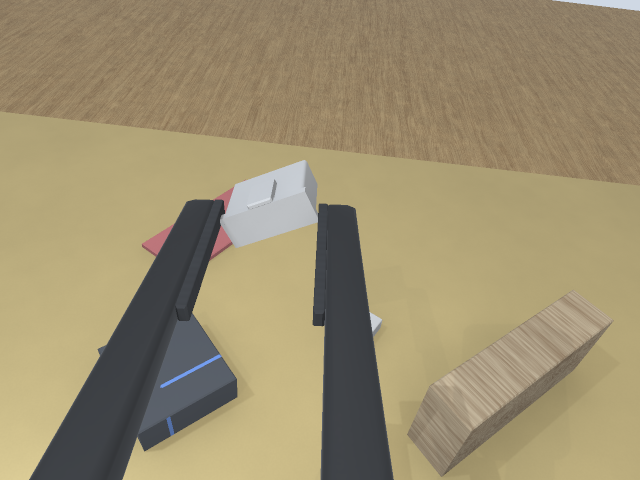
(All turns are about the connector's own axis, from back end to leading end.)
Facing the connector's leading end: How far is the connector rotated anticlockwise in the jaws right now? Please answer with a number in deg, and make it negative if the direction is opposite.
-23.6
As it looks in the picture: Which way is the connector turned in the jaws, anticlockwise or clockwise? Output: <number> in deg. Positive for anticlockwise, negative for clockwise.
23.6
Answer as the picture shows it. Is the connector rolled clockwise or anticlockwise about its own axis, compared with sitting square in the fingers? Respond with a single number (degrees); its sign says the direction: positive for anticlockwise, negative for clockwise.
23.6
